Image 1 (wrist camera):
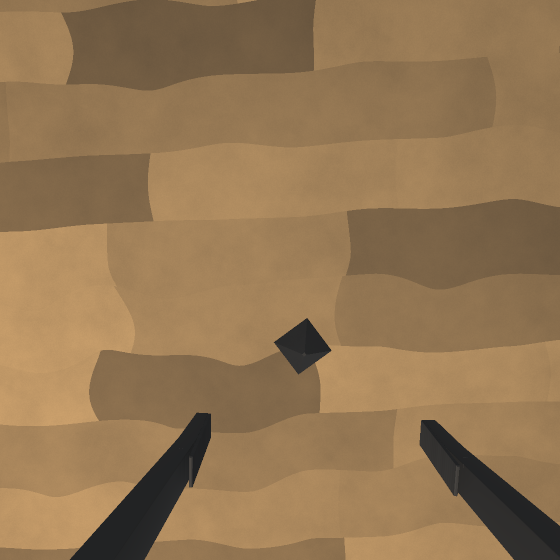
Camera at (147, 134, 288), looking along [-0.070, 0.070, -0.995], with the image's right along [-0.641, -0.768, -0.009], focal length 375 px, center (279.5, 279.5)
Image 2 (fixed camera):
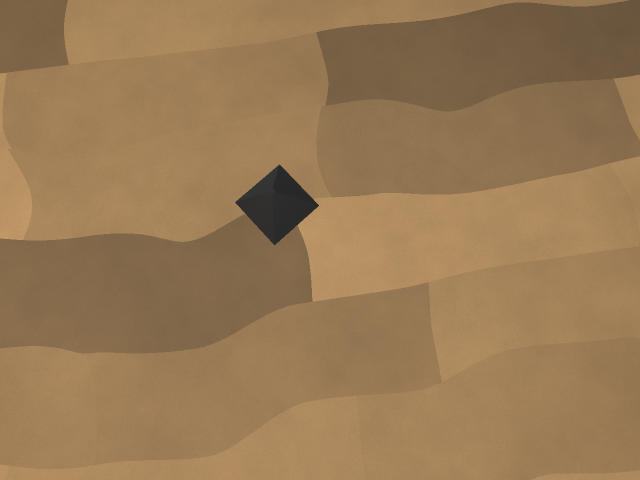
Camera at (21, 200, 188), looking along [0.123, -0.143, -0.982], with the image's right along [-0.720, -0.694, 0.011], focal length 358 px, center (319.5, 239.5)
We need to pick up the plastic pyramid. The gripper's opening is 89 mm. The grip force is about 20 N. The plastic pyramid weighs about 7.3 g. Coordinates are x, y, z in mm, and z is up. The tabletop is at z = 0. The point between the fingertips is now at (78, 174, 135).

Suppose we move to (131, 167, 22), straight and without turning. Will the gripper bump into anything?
No

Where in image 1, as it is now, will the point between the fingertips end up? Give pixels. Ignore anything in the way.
(262, 289)

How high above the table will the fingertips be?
22 mm

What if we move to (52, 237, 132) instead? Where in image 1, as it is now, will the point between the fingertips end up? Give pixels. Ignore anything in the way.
(243, 552)

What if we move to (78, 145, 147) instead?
(377, 397)
